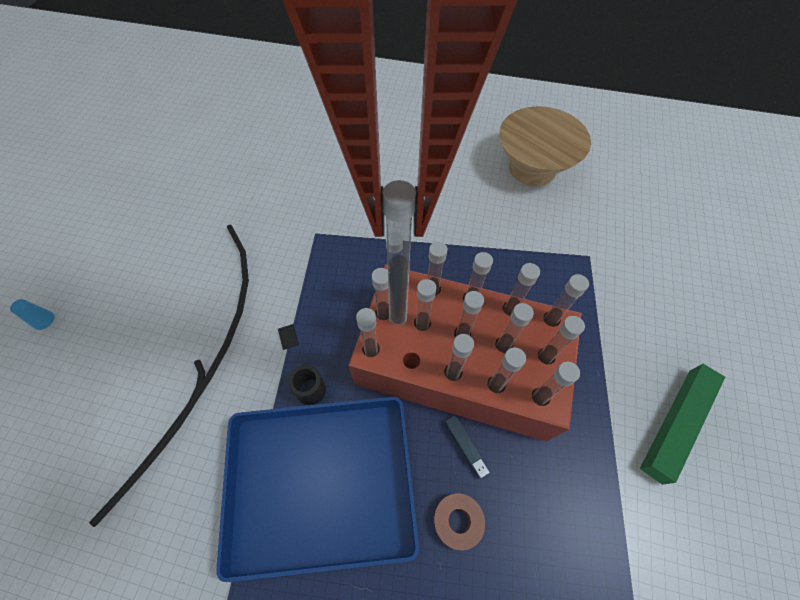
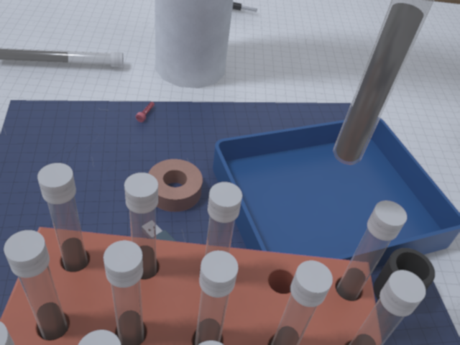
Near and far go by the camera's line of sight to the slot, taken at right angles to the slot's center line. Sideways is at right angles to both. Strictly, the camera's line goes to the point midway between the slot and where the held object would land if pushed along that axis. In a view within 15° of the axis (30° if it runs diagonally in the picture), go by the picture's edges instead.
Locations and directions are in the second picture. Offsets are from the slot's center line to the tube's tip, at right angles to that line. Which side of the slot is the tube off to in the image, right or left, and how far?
Right, 7 mm
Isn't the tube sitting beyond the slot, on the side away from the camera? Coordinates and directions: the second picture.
Yes
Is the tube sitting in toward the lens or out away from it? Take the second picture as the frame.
out
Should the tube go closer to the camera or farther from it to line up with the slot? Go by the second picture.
Closer
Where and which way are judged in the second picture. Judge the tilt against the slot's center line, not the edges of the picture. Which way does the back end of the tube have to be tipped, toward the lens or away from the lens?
Away from the lens
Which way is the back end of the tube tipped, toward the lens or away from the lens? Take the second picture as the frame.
Toward the lens
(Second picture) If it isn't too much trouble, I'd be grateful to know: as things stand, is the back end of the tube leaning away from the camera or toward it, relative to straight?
Toward
